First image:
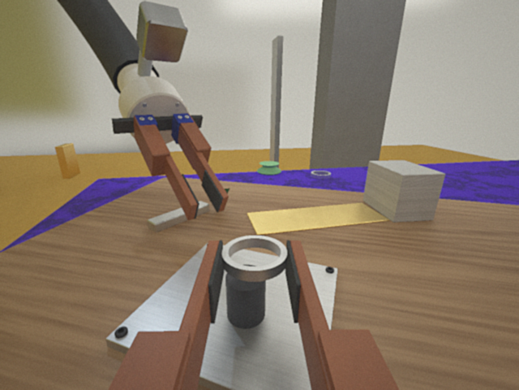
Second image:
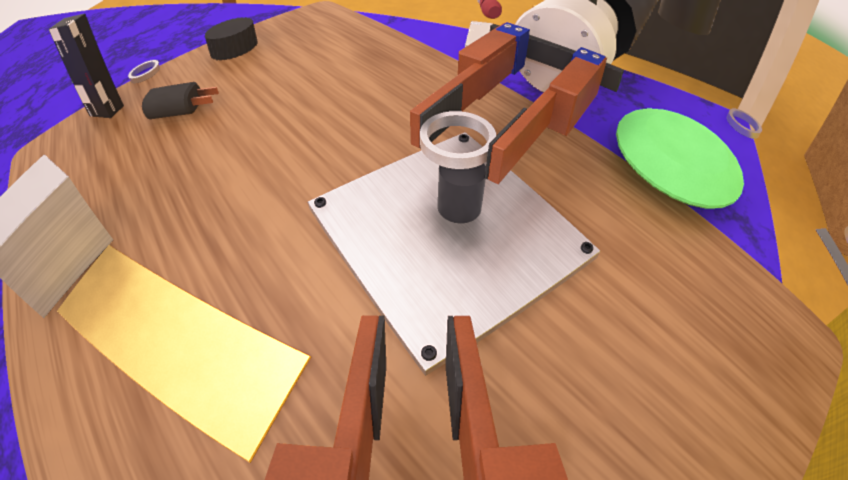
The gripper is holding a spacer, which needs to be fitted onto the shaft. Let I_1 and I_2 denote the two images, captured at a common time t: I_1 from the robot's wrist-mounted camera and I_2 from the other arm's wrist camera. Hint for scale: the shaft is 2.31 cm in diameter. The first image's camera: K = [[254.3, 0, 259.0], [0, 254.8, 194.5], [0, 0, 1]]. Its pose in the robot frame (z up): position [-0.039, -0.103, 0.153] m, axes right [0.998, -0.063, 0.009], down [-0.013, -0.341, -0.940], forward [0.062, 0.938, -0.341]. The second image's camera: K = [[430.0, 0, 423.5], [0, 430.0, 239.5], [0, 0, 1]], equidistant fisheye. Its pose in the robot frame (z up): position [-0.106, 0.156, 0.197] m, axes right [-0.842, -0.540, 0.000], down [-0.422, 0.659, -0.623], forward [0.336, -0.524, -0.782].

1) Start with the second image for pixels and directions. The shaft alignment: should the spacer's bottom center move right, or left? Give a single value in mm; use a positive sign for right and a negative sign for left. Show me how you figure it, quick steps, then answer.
Bottom at (457, 144), shaft at (462, 169)
Gap along the axis ≈ 11.6 mm
Pushed straight on, it lands at (456, 162)
Its miss has a component of 7.0 px left
Scale that way ≈ 2.08 px/mm
Offset = 7.0 / 2.08 = 3.4 mm
=> 3.4
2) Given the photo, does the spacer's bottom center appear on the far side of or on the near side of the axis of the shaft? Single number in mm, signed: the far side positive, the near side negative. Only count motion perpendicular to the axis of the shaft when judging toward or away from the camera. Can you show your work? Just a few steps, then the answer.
The second image: bottom at (457, 144), shaft at (462, 169)
The first image: bottom at (254, 261), shaft at (245, 276)
Let g be the gap along the axis, d the offset away from the second image's camera, and s the offset to the right in the second image
s ≈ -3.4 mm
In the second image it looks 11.5 mm out along the axis: 0.75 g + 0.67 d + 0.01 s = 11.5
In the first image it looks 7.8 mm out along the axis: 0.79 g - 0.55 d - 0.27 s = 7.8
Solving: g = 11.6 mm, d = 4.2 mm
=> 4.2
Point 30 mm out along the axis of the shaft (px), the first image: (245, 229)
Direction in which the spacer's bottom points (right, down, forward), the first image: [0.00, 0.95, 0.33]
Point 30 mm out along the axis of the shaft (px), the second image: (467, 118)
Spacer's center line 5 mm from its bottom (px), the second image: (458, 135)
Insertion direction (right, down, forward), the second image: [0.00, 0.62, 0.78]
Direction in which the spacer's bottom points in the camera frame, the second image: [0.01, 0.61, 0.79]
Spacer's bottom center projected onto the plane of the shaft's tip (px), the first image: (254, 279)
